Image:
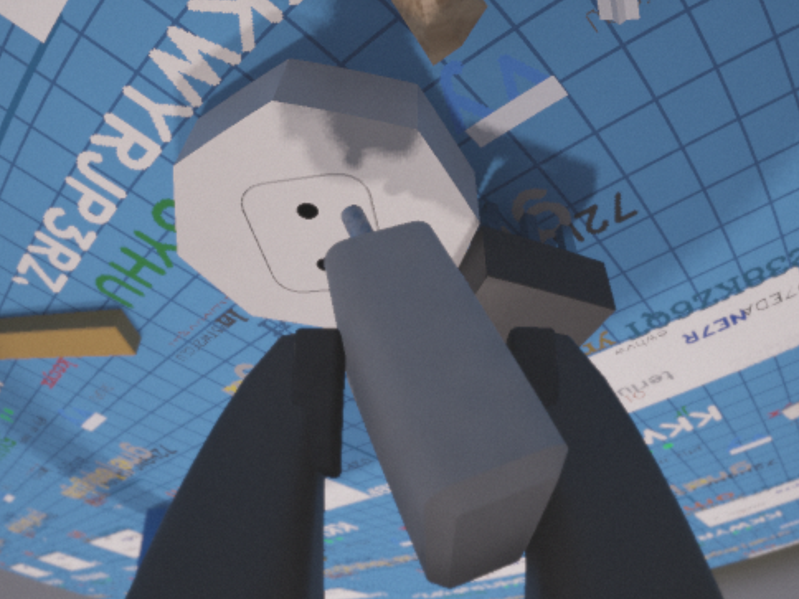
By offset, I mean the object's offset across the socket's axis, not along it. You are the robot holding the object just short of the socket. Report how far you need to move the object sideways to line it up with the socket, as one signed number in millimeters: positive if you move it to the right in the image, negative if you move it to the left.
-8.9 mm
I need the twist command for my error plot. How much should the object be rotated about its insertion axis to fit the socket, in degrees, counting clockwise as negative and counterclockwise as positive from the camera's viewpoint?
6°
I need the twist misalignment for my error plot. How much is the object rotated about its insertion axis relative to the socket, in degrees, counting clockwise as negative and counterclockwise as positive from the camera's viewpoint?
-6°
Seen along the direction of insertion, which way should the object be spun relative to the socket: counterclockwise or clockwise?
It should be spun counterclockwise.
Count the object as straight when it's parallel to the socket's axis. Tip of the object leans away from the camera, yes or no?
Yes
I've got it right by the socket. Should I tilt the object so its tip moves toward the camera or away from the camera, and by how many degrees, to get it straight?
Tip toward the camera, 9°
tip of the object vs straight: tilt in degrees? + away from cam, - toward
+9°
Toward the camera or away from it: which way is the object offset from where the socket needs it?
Toward
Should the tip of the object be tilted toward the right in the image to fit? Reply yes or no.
yes
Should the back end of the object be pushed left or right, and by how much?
Left, 20°
